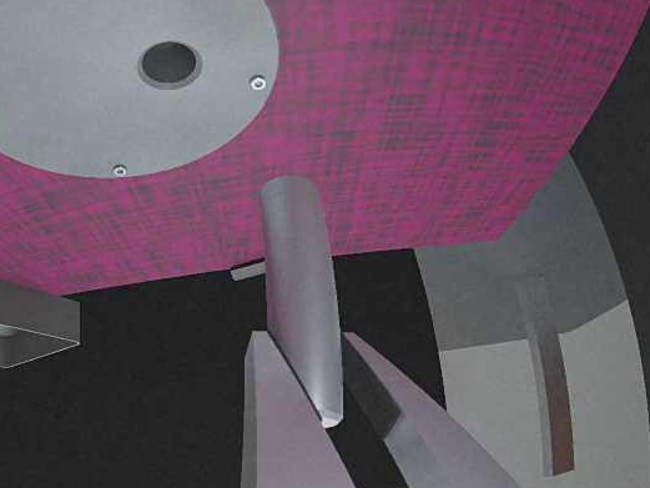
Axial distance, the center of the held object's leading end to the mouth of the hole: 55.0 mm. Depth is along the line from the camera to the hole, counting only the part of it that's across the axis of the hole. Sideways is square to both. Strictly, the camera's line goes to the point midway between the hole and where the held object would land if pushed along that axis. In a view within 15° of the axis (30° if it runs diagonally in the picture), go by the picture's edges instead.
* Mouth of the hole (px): (169, 66)
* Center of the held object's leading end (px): (289, 193)
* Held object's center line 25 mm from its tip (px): (298, 262)
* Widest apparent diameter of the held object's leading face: 53 px
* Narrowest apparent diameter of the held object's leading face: 35 px
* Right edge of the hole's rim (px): (196, 59)
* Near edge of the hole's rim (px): (160, 46)
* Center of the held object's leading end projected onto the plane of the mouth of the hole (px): (249, 77)

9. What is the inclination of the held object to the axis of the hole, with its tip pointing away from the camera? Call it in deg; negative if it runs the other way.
6.6

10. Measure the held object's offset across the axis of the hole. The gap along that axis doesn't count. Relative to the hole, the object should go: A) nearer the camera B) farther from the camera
A

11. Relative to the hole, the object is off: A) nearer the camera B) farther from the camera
B

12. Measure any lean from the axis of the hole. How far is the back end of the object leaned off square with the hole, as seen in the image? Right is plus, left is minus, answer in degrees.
-6.3°

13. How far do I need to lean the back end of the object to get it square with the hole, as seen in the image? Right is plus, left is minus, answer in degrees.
6.3°
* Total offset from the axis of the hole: 0.0307 m
